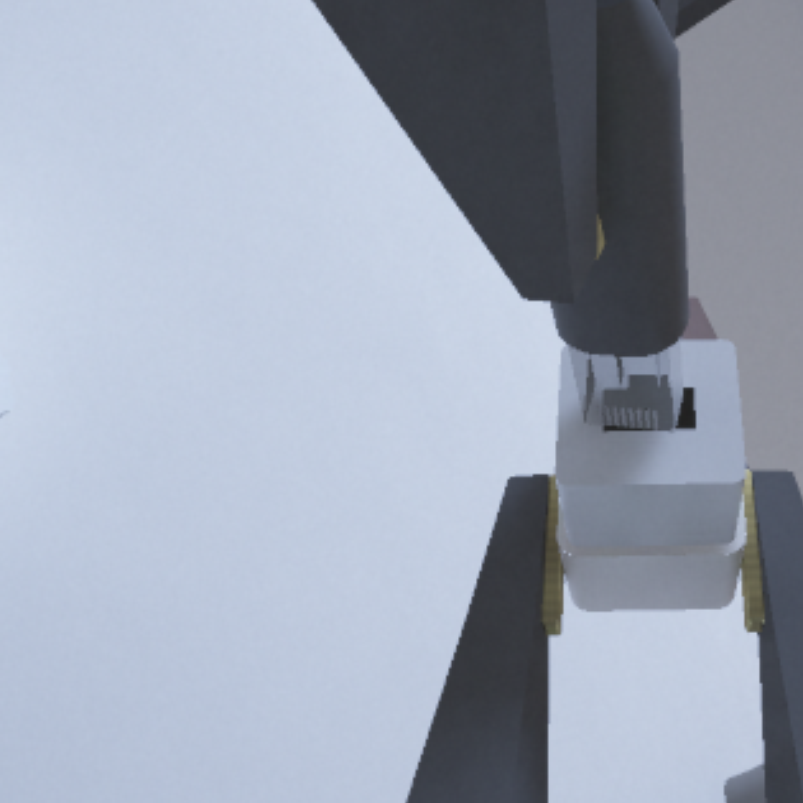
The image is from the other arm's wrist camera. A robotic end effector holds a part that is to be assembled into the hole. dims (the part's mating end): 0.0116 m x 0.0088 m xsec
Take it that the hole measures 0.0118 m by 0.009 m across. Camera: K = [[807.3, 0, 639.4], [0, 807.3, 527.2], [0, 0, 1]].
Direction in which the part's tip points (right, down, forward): [0.08, 0.54, 0.84]
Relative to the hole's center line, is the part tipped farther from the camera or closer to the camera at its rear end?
Farther
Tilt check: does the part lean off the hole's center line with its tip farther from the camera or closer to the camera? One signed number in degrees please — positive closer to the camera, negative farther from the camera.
3.5
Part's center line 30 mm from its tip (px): (607, 203)
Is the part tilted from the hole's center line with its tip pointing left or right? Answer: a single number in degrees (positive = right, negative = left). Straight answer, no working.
3.4
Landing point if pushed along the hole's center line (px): (634, 412)
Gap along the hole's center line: 0.07 cm
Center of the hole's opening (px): (649, 408)
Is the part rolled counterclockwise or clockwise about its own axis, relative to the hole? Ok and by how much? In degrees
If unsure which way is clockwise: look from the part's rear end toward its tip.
Clockwise, 11.2 deg
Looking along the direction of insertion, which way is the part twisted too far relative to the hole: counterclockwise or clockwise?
clockwise
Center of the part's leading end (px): (634, 408)
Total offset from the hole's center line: 0.19 cm
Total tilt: 4.8 deg
